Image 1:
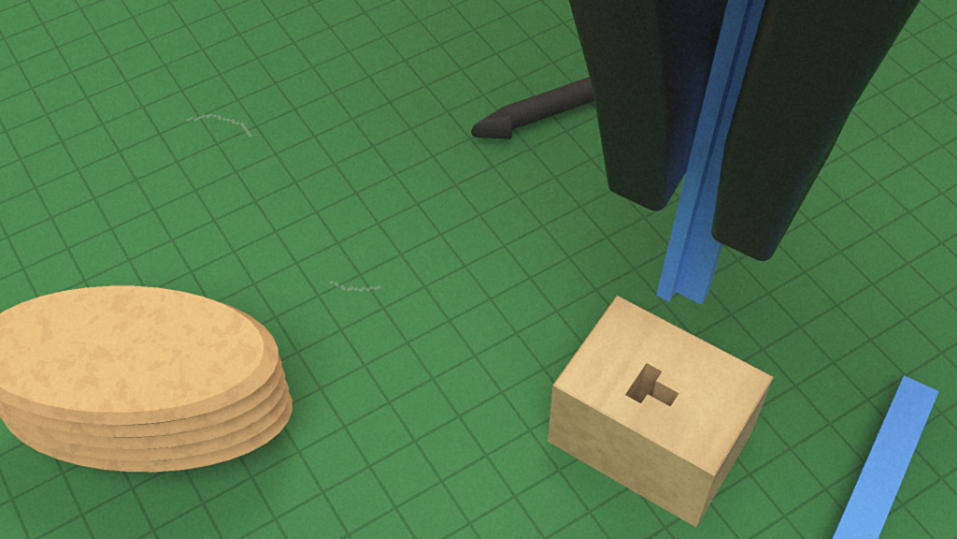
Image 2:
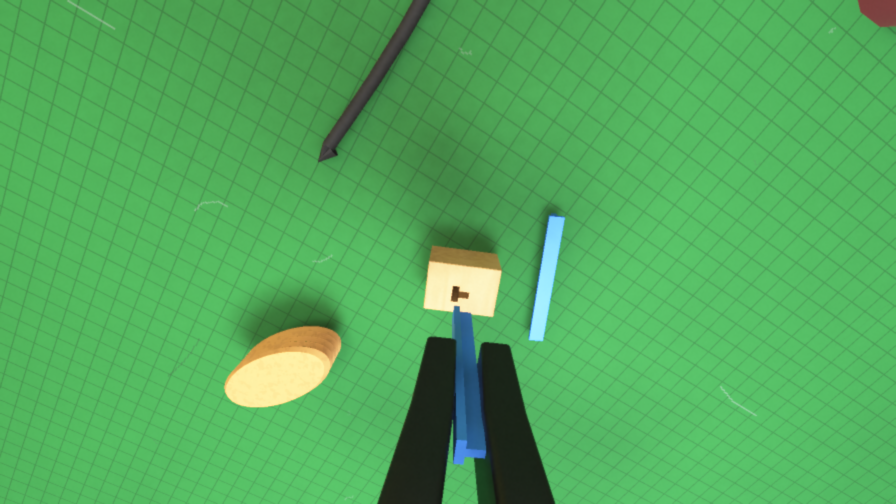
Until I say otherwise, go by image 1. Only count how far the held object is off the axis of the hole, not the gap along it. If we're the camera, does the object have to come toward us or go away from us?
toward us
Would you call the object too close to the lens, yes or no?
No
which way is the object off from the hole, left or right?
right
